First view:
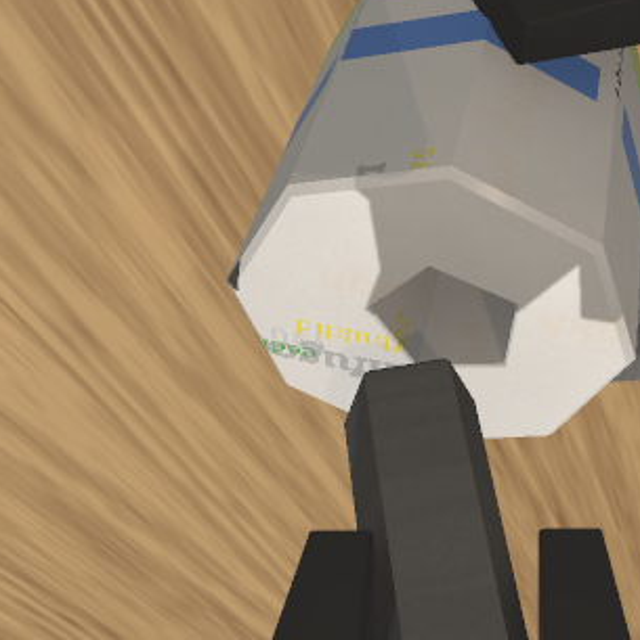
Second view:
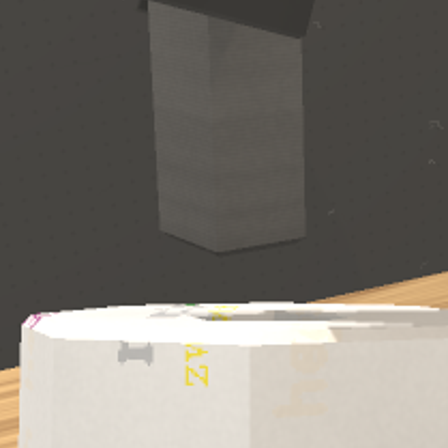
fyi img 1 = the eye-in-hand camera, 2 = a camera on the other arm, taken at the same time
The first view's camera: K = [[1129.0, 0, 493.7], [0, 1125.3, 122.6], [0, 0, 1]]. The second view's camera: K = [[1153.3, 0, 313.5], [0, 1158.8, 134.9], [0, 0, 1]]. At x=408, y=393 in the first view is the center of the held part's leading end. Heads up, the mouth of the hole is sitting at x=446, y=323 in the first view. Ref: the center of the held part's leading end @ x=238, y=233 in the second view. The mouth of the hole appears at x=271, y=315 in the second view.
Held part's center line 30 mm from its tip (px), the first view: x=446, y=612
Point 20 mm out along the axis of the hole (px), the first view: x=418, y=446
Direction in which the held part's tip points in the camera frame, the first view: [-0.20, -0.66, 0.72]
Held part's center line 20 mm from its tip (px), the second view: x=232, y=70
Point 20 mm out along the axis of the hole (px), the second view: x=271, y=144
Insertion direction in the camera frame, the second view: [0.00, 1.00, -0.09]
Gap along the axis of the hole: 0.95 cm
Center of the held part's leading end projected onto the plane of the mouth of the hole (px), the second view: x=237, y=314
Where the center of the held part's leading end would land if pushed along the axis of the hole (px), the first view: x=421, y=338
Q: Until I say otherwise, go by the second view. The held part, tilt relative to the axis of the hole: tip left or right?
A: Right
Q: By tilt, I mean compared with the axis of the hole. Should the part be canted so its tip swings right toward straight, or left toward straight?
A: Left
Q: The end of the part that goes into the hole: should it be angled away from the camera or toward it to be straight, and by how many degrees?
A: Toward the camera, 20°
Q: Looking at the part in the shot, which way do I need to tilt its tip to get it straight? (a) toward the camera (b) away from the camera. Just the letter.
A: a
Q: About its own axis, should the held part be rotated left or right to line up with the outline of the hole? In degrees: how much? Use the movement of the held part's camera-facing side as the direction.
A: Left, 25°
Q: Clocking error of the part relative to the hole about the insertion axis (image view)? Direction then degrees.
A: CCW 25 deg
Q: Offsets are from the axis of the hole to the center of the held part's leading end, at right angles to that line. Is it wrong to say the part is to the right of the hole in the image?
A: Yes
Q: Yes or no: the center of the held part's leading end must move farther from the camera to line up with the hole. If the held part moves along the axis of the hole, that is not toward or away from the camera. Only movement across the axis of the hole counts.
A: No
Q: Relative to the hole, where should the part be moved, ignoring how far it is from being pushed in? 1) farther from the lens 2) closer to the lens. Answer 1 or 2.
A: 2
